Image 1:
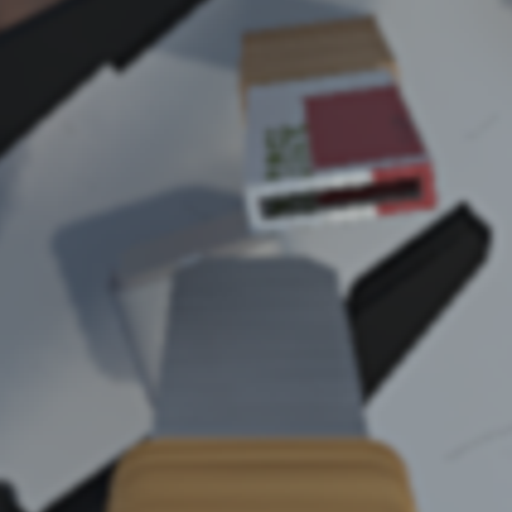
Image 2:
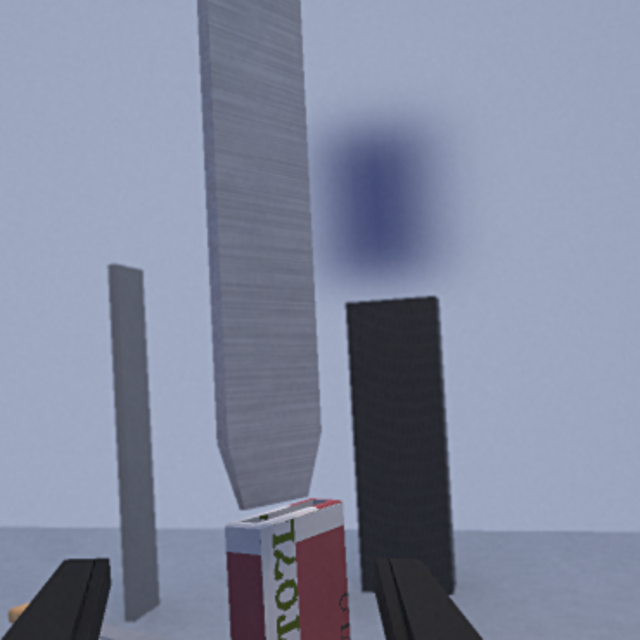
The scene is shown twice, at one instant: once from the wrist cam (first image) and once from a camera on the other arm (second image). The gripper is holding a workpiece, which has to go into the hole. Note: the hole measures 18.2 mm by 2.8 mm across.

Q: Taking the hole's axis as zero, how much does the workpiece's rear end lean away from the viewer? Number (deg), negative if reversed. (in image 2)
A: 0
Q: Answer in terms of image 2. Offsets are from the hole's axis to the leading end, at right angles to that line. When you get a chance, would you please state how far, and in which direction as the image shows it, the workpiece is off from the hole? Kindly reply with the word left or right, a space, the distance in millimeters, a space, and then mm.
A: left 1.5 mm
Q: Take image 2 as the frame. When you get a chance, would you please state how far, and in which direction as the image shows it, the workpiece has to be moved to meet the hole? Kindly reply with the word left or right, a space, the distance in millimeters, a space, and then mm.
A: right 1.5 mm
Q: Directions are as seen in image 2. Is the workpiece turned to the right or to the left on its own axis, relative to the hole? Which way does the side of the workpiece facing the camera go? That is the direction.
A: Left
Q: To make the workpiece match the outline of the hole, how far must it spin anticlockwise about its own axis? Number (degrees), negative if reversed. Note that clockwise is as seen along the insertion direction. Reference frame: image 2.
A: 8
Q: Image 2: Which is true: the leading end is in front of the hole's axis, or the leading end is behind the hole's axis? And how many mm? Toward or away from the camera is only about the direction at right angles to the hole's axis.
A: 11.4 mm in front
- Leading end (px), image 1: [254, 260]
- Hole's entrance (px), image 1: [340, 198]
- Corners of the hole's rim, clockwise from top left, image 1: [257, 196], [421, 174], [424, 199], [260, 221]
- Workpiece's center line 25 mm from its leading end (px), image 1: [256, 320]
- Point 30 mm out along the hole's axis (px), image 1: [353, 260]
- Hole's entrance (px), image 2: [287, 510]
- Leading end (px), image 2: [275, 503]
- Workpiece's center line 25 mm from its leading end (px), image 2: [265, 299]
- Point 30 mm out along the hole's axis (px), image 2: [275, 290]
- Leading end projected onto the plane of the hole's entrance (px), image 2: [276, 526]
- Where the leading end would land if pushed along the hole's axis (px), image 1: [254, 254]
